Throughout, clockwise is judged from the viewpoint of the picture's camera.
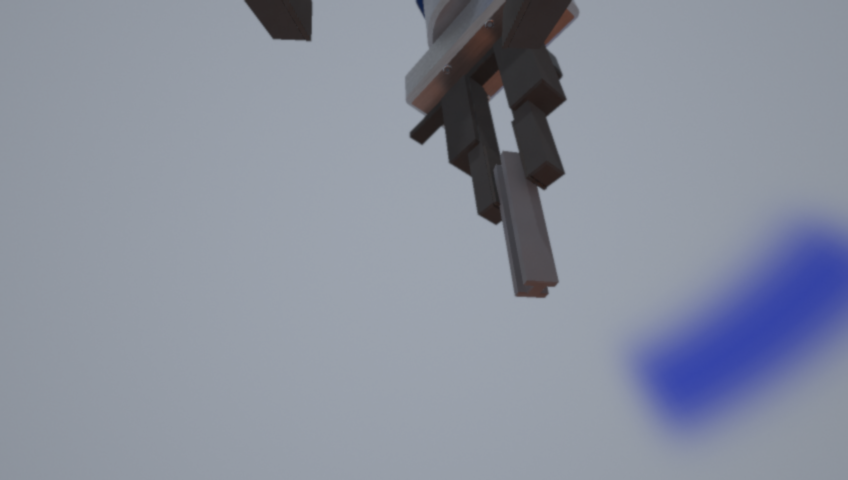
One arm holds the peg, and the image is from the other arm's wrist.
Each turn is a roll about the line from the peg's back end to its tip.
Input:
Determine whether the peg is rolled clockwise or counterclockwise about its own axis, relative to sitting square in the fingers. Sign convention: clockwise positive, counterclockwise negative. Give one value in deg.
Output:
-28
